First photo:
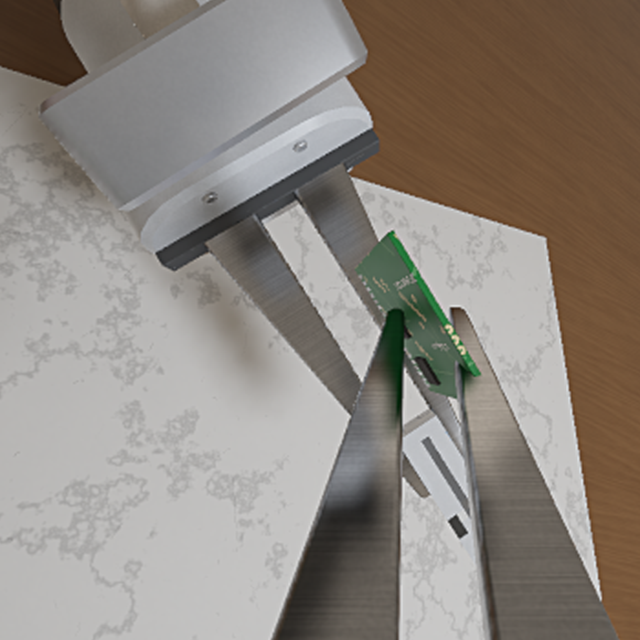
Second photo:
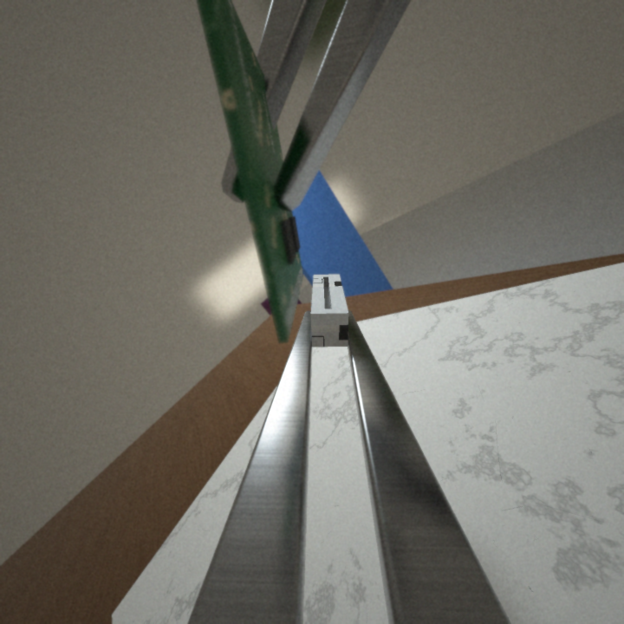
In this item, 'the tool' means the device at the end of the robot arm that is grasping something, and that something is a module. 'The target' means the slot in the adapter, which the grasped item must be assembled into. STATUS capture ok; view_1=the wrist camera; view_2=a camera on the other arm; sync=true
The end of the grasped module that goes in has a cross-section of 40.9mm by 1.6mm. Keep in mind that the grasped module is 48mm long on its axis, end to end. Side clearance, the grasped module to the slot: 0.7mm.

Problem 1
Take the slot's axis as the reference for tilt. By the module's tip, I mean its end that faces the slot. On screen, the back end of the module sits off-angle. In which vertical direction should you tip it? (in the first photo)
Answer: Down

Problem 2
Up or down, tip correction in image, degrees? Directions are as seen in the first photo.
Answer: Up 2°

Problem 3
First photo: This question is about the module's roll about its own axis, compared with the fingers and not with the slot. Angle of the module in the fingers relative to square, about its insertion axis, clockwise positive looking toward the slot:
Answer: -32°

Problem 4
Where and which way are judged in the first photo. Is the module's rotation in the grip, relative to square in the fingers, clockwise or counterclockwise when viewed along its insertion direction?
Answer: Counterclockwise

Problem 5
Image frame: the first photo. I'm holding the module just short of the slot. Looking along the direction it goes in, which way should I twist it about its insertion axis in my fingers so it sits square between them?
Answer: Clockwise

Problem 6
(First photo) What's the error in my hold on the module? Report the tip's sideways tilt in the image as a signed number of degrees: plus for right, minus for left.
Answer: -7°

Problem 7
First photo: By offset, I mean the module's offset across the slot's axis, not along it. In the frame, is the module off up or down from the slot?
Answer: up

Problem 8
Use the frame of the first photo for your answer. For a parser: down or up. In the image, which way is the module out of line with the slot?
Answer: up

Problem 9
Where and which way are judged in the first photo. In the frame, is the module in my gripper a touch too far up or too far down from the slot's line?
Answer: up

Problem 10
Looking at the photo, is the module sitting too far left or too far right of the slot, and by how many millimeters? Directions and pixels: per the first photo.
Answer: Too far left, 22.7 mm
